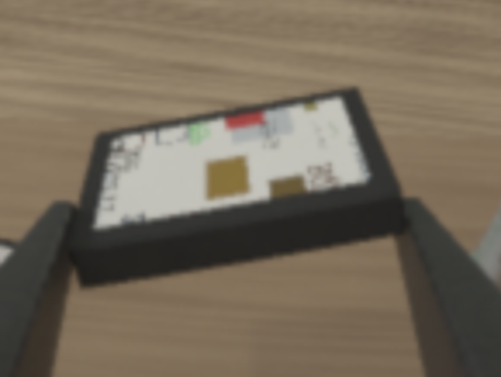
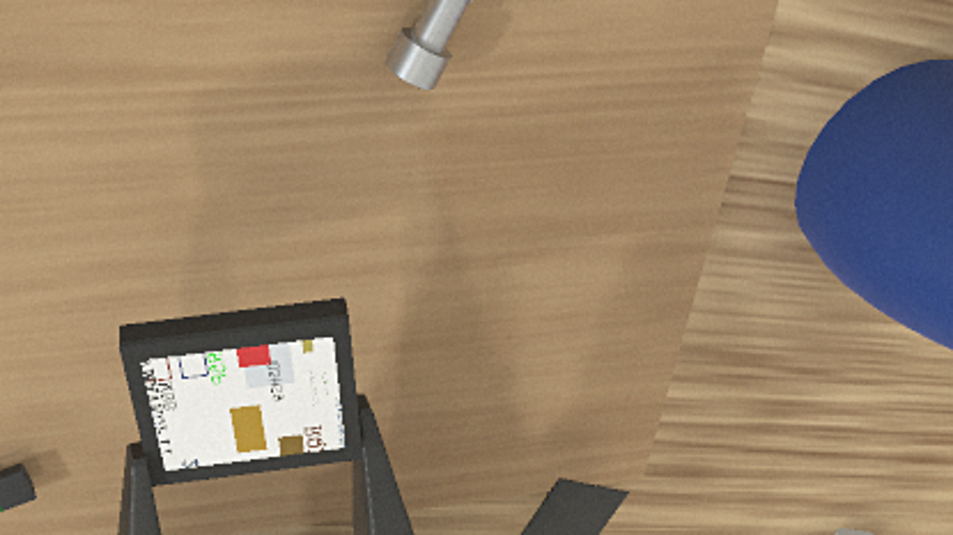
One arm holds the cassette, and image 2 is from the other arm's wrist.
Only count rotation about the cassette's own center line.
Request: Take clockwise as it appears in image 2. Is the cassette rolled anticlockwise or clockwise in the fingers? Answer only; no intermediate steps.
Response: clockwise

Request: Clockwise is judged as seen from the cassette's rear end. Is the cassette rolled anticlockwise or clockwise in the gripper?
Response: anticlockwise

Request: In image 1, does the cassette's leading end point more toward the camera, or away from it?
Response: away

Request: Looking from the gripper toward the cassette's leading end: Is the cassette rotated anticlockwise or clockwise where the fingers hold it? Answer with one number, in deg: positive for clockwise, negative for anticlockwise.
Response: -10
